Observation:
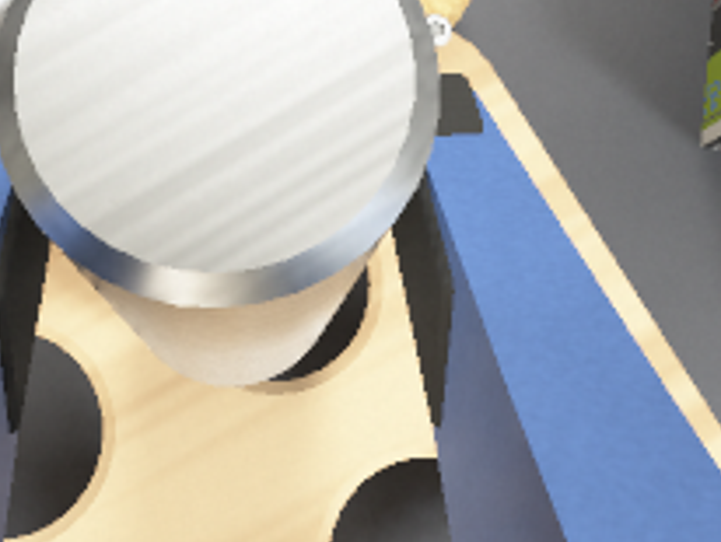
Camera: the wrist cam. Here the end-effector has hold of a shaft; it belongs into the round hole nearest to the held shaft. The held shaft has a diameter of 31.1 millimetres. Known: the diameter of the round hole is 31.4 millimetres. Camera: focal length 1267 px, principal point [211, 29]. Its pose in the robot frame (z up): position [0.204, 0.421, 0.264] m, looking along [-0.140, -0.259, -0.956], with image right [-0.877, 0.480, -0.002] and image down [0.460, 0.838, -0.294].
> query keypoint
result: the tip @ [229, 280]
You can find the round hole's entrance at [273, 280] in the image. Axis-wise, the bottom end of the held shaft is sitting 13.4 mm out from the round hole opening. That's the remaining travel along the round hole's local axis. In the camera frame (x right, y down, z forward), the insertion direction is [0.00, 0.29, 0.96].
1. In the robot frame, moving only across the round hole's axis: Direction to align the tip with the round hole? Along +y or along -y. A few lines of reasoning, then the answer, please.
Move right ≈ 7.3 mm, along [-0.88, 0.48, 0.00]
Move down in the image ≈ -1.3 mm, along [0.48, 0.88, 0.00]
y: 7.3 × 0.48 + -1.3 × 0.88 = 2.4 mm
Answer: +y
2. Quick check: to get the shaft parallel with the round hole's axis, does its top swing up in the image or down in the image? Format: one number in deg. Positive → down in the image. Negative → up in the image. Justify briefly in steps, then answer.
Tip at [229, 280]
50 mm back along its center line: [225, 223]
If it were straight, that would be at [234, 234]
The difference has a component of 10.5 px up in the image
At about 8.86 px/mm, that's 10.5 / 8.86 = 1.2 mm
Its top leans asin(1.2 / 50) = 1° that way, so its tip points down in the image
Answer: 1
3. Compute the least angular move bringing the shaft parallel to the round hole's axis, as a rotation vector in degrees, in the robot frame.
[-2, 0, 0]
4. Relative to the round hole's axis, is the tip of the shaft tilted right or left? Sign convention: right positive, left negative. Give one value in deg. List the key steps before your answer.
Tip at [229, 280]
50 mm back along its center line: [225, 223]
If it were straight, that would be at [234, 234]
The difference has a component of 9.5 px left
At about 8.85 px/mm, that's 9.5 / 8.85 = 1.1 mm
Its top leans asin(1.1 / 50) = 1° that way, so its tip points right
Answer: 1
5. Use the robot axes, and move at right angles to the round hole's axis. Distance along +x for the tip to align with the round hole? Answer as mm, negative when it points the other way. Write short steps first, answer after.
Move right ≈ 7.3 mm, along [-0.88, 0.48, 0.00]
Move down in the image ≈ -1.3 mm, along [0.48, 0.88, 0.00]
x: 7.3 × -0.88 + -1.3 × 0.48 = -7.0 mm
Answer: -7.0
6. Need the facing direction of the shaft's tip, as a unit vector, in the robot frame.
[-0.01, 0.03, -1.00]
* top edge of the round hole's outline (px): [272, 184]
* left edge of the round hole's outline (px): [176, 280]
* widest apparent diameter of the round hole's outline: 198 px
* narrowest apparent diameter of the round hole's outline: 193 px
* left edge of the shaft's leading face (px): [139, 280]
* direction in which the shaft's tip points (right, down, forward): [0.02, 0.32, 0.95]
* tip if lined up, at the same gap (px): [277, 271]
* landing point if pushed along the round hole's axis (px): [228, 288]
